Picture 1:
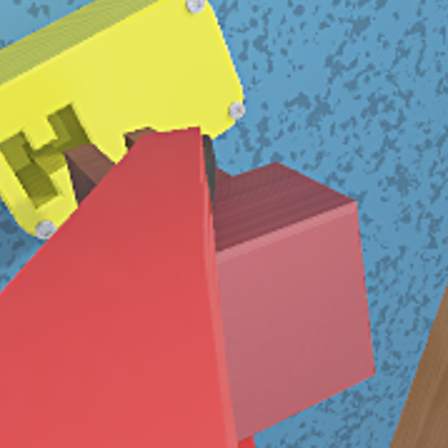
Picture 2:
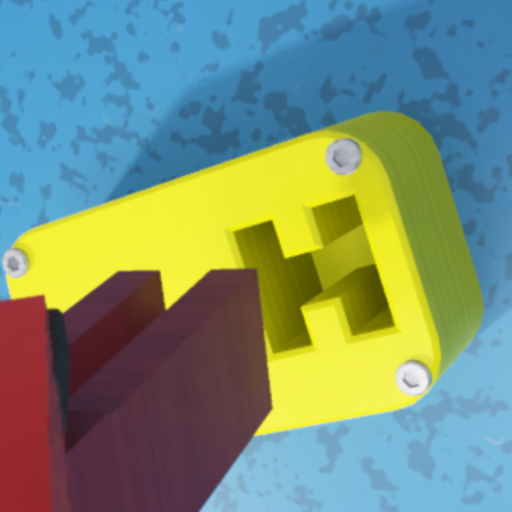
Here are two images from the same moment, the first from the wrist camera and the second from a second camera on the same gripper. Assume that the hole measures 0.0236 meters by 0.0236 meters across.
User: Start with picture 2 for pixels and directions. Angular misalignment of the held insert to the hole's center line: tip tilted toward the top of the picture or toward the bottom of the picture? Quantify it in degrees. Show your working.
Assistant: Tip at [195, 338]
30 mm back along its center line: [114, 421]
If it were straight, that would be at [96, 400]
The difference has a component of 18.3 px toward the bottom of the picture
At about 7.0 px/mm, that's 18.3 / 7.0 = 2.6 mm
Its back end leans asin(2.6 / 30) = 5° that way, so its tip points toward the top of the picture
Final answer: Up, 5°

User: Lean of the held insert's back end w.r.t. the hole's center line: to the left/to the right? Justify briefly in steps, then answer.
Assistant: Tip at [195, 338]
30 mm back along its center line: [114, 421]
If it were straight, that would be at [96, 400]
The difference has a component of 17.4 px to the right
At about 6.68 px/mm, that's 17.4 / 6.68 = 2.6 mm
Its back end leans asin(2.6 / 30) = 5° that way, so its tip points to the left
Final answer: Right

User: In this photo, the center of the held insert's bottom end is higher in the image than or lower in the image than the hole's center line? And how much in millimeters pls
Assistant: Lower, 3.2 mm

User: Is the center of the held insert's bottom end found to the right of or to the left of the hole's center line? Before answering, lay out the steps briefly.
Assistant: Tip at [195, 338], hole at [310, 278]
Gap along the axis ≈ 31.5 mm
Pushed straight in, it lands at [272, 290]
Its miss has a component of 37.3 px to the left
Scale that way ≈ 5.43 px/mm
Offset = 37.3 / 5.43 = 6.9 mm
Final answer: Left

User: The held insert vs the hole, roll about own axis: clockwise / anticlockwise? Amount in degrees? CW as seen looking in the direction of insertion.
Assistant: Clockwise, 15°

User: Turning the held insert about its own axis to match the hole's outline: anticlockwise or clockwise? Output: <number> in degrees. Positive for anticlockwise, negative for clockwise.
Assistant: 15

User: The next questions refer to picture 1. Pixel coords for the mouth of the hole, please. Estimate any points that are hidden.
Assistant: [54, 158]

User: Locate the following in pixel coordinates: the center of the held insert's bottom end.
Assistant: [116, 179]

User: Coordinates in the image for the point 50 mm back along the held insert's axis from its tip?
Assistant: [192, 248]

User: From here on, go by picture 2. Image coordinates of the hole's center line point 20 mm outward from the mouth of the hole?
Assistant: [265, 307]

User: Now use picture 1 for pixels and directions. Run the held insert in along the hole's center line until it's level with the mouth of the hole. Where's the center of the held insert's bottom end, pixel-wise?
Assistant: [76, 143]

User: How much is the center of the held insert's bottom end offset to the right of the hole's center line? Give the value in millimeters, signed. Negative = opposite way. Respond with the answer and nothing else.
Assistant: 6.9

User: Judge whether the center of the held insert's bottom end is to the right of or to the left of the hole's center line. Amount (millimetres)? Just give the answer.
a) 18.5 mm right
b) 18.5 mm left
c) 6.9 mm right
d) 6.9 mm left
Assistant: c

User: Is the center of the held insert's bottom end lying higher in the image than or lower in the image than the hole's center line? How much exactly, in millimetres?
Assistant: Higher, 3.2 mm

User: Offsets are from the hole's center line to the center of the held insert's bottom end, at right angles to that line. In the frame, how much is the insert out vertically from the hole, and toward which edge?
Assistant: 3.2 mm, toward the top edge

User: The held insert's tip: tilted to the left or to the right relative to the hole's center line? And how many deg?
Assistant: Right, 5°

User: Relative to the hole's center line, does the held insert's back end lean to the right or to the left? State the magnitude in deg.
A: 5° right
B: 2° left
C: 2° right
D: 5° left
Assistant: D
